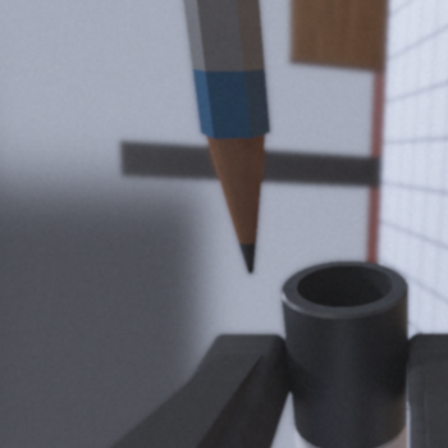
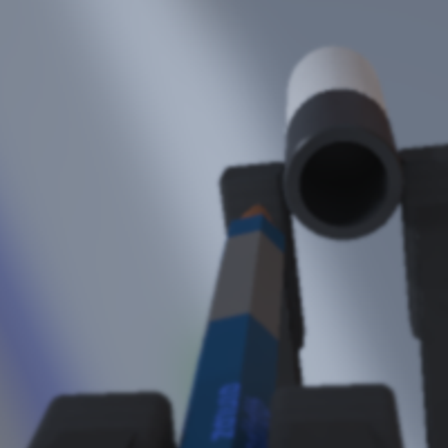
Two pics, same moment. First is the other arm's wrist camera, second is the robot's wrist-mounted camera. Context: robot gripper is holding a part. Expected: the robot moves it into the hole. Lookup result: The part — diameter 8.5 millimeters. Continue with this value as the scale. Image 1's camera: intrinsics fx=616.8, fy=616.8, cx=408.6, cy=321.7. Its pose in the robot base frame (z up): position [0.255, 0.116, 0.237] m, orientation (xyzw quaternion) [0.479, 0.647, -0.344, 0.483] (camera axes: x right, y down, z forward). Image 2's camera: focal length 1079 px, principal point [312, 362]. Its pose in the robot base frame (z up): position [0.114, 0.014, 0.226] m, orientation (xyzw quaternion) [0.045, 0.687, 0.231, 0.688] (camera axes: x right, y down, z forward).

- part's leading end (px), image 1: [250, 273]
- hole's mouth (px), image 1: [345, 285]
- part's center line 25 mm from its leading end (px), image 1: [230, 78]
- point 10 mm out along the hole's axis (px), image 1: [342, 217]
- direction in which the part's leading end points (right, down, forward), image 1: [-0.01, 0.90, 0.44]
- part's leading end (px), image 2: [259, 205]
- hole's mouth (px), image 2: [343, 184]
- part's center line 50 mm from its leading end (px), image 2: [240, 334]
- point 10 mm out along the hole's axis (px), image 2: [346, 207]
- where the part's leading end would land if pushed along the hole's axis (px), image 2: [259, 200]
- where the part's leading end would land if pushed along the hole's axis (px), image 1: [252, 287]

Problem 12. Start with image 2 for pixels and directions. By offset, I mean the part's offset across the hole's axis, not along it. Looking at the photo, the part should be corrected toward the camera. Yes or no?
Yes

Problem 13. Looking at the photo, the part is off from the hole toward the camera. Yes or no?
No

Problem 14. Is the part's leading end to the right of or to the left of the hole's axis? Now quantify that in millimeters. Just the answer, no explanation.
left, 12.6 mm

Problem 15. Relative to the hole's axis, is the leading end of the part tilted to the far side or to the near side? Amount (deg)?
far side, 3 degrees

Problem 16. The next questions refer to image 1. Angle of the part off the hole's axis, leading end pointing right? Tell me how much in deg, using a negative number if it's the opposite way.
-1

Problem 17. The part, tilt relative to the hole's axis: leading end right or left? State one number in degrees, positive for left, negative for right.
1
